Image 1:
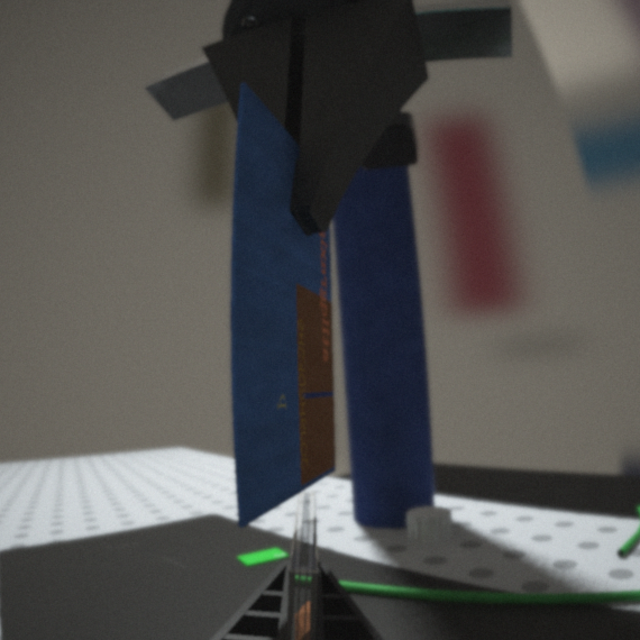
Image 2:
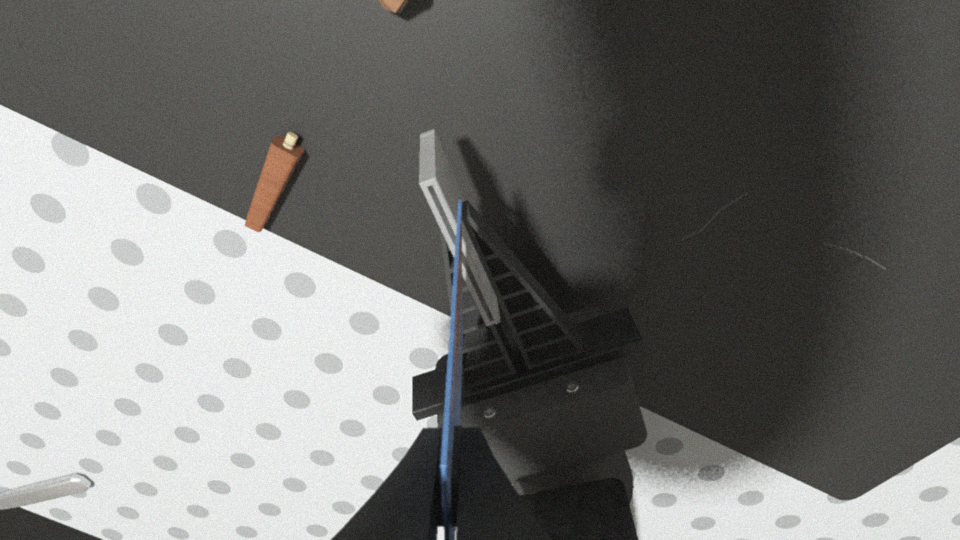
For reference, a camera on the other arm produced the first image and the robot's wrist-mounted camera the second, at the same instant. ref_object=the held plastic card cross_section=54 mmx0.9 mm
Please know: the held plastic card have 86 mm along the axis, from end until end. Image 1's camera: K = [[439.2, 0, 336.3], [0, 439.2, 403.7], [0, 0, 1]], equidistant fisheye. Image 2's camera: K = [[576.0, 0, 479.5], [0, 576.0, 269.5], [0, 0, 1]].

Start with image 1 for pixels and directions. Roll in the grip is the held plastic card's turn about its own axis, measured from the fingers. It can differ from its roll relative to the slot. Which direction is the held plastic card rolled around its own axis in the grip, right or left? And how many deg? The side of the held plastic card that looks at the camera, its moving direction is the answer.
1° left
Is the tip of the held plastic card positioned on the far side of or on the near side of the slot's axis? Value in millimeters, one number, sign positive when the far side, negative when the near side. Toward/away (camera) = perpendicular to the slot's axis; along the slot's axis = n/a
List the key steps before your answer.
Image 1: tip at [298, 493], slot at [305, 520]
Image 2: tip at [460, 278], slot at [463, 259]
Let g be the gap along the axis, d the offset away from image 1's camera, and s the offset to the right in image 1
s ≈ -1.9 mm
In image 1 it looks 6.2 mm out along the axis: 0.95 g + 0.3 d = 6.2
In image 2 it looks 5.6 mm out along the axis: 0.55 g - 0.8 d - 0.24 s = 5.6
Solving: g = 7.0 mm, d = -1.6 mm
Answer: -1.6
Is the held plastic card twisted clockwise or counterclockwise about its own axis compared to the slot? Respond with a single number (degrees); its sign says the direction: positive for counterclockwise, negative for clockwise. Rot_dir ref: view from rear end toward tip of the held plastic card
-20
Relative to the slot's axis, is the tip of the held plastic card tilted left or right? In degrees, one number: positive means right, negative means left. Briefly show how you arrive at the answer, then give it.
Tip at [298, 493]
50 mm back along its center line: [293, 275]
If it were straight, that would be at [311, 275]
The difference has a component of 18.1 px left
At about 4.37 px/mm, that's 18.1 / 4.37 = 4.1 mm
Its rear end leans asin(4.1 / 50) = 5° that way, so its tip points right
Answer: 5
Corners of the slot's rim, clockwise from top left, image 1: [304, 493], [309, 493], [308, 565], [299, 564]
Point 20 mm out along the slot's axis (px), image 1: [310, 436]
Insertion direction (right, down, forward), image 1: [-0.06, 1.00, 0.04]
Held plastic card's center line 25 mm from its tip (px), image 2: [458, 333]
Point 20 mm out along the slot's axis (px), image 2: [467, 297]
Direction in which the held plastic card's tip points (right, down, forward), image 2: [0.00, -0.59, 0.81]
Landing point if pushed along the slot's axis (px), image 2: [459, 265]
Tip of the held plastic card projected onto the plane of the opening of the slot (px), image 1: [297, 522]
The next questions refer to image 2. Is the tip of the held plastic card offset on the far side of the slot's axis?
Yes
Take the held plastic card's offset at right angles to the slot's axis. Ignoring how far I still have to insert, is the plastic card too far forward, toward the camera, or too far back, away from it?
It's too far back.
